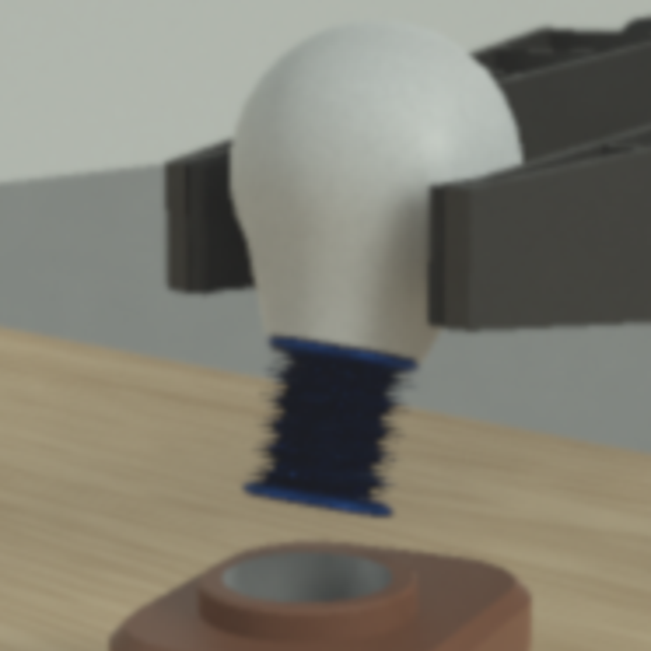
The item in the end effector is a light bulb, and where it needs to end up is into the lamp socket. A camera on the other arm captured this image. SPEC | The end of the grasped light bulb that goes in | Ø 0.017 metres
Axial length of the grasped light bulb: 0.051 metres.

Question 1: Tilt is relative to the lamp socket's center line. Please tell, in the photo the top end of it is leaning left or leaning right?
right
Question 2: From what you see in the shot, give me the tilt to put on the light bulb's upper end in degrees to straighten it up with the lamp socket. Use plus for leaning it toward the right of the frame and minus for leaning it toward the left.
-10°
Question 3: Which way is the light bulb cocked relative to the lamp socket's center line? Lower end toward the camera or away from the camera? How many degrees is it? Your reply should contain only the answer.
Toward, 13 deg
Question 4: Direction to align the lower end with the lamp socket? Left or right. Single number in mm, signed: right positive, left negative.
-1
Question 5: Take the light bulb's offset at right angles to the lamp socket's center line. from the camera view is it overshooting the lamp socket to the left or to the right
to the right
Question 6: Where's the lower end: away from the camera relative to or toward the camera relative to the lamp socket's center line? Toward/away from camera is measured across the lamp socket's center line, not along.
Away
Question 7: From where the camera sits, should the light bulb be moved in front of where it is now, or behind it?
in front
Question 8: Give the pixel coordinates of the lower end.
(316, 506)
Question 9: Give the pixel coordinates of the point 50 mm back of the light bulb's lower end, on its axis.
(397, 38)
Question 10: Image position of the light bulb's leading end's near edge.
(320, 508)
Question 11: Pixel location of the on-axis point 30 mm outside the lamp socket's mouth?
(305, 296)
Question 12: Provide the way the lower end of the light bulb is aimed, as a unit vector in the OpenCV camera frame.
[-0.17, 0.98, 0.03]
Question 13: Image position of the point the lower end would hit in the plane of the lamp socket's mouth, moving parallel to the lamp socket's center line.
(317, 570)
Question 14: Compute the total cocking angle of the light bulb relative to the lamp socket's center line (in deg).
17 deg
